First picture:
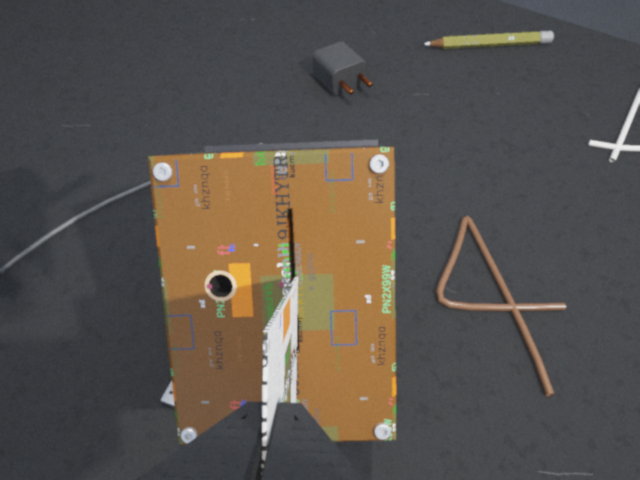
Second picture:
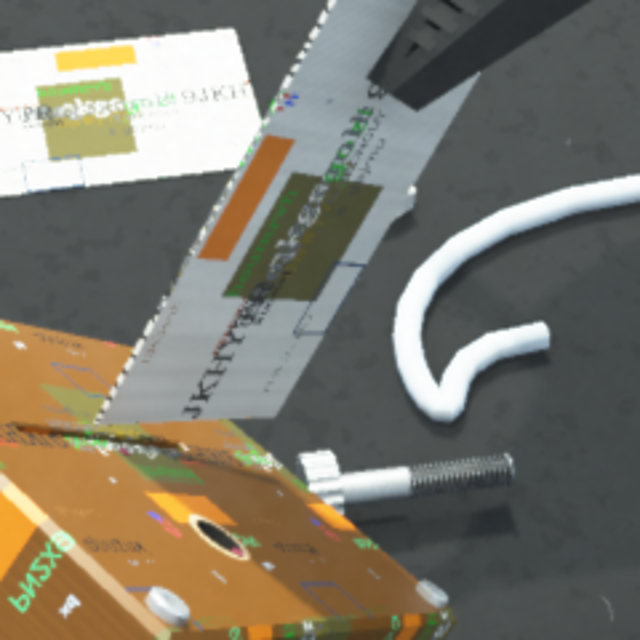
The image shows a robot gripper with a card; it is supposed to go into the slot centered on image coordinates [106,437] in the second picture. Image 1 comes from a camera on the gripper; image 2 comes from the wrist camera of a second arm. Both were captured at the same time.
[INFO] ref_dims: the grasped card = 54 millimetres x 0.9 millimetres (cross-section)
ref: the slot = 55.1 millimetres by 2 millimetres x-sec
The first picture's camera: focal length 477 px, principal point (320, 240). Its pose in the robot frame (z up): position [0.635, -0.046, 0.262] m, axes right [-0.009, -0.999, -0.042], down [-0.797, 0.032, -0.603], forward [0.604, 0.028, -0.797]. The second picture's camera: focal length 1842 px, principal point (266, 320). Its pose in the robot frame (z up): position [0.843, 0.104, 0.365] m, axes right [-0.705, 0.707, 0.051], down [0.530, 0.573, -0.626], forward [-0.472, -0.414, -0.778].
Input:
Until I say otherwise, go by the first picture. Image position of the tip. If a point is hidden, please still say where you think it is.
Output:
(295, 350)
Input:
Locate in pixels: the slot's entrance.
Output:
(292, 283)
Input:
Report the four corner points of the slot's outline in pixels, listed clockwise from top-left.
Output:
(286, 210), (292, 210), (299, 352), (293, 352)
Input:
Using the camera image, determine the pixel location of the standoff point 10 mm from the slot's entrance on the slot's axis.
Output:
(290, 292)
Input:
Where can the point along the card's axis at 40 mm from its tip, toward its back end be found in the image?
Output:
(285, 388)
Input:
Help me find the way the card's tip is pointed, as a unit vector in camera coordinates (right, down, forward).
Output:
[0.02, -0.04, 1.00]
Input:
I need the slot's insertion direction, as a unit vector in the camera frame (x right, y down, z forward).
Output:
[0.02, -0.20, 0.98]
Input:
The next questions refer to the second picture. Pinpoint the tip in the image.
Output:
(190, 419)
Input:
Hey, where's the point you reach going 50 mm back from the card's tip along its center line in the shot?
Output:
(328, 180)
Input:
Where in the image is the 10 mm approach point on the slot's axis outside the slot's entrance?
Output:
(139, 388)
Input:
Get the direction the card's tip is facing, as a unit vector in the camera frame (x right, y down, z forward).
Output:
[-0.48, 0.83, 0.30]
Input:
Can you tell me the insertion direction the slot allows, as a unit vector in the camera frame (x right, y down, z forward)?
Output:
[-0.56, 0.81, 0.16]
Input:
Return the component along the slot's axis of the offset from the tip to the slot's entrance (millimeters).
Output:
5 mm
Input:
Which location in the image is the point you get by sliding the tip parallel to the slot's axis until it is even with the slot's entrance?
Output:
(173, 444)
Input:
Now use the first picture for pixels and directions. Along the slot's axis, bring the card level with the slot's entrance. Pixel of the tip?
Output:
(296, 344)
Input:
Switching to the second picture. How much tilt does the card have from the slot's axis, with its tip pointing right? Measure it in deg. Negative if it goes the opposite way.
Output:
4
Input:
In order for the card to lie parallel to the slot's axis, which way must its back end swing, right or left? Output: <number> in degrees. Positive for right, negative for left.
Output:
4
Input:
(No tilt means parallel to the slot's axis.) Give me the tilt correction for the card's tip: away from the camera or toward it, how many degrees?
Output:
Toward the camera, 8°
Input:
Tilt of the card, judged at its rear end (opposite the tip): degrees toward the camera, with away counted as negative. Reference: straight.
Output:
8°
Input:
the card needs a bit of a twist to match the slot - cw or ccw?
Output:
ccw
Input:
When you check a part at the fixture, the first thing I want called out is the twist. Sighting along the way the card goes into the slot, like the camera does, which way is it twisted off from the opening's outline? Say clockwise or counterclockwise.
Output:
clockwise
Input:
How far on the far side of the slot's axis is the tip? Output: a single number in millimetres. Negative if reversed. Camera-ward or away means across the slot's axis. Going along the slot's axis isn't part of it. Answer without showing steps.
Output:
21
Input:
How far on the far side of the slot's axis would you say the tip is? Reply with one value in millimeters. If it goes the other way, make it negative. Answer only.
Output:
21
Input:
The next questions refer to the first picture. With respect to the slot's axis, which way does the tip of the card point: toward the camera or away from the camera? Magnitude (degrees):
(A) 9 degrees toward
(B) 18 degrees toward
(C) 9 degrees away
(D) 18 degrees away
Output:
C
